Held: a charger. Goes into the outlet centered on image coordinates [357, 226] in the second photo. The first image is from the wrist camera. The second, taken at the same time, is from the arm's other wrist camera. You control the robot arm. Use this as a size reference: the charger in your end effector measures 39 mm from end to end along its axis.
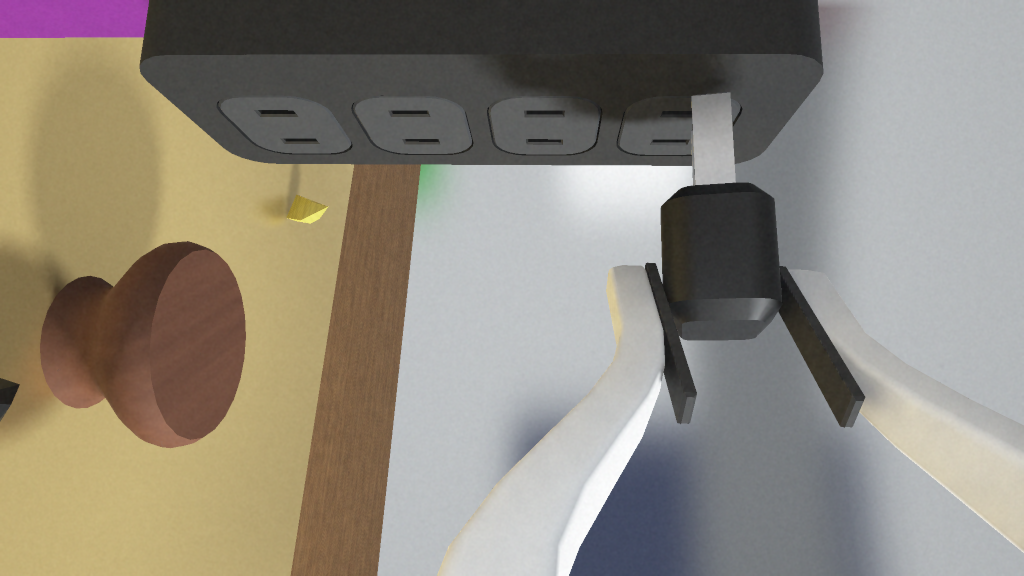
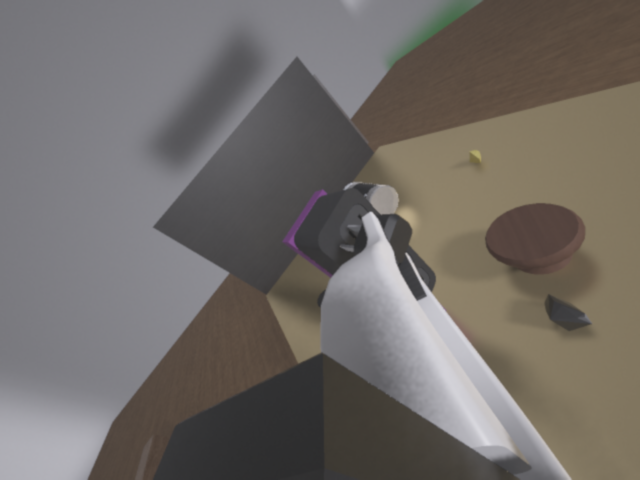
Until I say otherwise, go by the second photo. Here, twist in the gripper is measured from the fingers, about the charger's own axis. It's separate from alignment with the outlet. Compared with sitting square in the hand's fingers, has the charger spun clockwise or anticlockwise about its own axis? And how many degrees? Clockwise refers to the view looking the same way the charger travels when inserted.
Anticlockwise, 15 degrees
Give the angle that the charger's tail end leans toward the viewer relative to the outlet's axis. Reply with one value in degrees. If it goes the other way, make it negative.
1
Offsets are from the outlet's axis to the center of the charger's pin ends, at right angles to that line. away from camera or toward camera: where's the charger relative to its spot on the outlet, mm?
toward camera, 10 mm
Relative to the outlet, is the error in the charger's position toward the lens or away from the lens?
Toward the lens
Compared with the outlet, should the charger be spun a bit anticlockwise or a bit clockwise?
clockwise
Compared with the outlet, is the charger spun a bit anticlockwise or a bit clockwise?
anticlockwise
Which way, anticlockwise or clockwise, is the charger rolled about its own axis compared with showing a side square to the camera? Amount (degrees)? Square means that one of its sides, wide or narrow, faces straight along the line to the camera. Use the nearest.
Clockwise, 21 degrees
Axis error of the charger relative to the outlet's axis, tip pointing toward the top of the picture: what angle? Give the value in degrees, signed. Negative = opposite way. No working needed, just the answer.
2
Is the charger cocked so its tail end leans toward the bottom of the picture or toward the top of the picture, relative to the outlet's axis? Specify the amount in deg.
Down, 2 degrees
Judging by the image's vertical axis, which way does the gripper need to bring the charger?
Up
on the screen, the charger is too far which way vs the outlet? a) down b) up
a
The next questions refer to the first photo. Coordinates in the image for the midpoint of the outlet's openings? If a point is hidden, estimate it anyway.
(675, 129)
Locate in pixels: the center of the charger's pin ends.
(709, 112)
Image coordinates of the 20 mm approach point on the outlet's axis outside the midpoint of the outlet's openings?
(678, 227)
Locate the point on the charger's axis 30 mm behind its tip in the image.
(717, 275)
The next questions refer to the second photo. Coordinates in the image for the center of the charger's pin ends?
(347, 237)
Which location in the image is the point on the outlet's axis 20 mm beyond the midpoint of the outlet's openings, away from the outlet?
(381, 225)
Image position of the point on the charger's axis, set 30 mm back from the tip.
(384, 240)
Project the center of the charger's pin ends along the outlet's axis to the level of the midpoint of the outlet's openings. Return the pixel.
(345, 237)
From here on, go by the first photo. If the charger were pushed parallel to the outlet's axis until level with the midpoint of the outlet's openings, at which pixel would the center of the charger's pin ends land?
(708, 101)
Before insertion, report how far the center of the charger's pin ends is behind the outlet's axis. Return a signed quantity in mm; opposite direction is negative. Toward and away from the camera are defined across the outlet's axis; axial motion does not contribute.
-10
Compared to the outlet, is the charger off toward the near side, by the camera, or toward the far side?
Toward the near side, 10 mm.
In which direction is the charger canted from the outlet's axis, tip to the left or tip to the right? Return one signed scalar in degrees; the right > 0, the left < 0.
0
